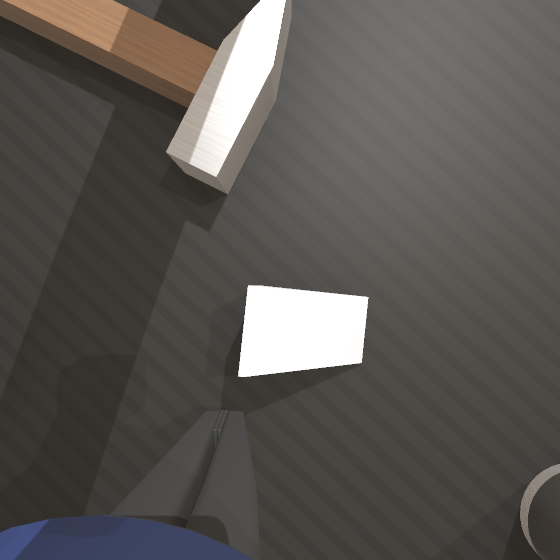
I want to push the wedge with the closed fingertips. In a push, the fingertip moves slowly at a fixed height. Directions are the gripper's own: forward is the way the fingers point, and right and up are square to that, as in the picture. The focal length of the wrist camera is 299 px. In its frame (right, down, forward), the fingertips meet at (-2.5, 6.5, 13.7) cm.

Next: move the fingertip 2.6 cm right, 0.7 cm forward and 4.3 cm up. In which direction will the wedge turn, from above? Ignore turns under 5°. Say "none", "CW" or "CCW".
CW

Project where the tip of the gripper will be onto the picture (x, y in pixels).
(281, 325)

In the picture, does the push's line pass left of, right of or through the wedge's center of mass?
Left of it
